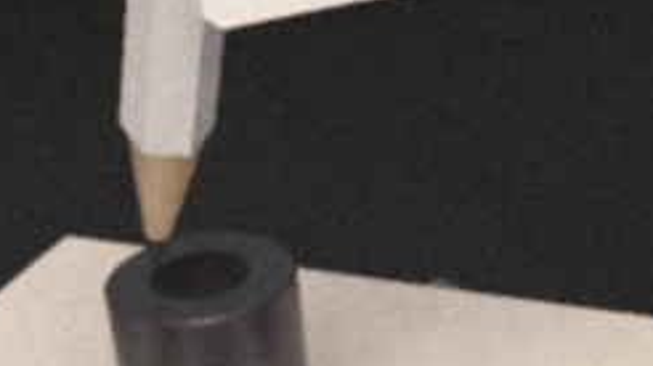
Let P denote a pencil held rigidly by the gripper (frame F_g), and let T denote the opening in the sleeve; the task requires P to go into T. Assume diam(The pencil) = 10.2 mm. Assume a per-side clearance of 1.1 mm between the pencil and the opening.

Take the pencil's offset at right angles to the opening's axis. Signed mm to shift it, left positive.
-5.0 mm

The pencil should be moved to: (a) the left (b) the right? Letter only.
b

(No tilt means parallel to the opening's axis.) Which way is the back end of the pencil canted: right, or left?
It's canted right.

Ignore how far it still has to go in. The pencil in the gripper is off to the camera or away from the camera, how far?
To the camera, 1.9 mm.

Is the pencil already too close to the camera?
Yes

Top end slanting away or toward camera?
toward

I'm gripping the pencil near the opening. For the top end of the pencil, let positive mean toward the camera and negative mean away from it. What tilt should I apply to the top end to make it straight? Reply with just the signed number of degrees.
-25

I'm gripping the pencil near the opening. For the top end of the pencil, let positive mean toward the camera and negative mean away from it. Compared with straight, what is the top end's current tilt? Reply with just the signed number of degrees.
25
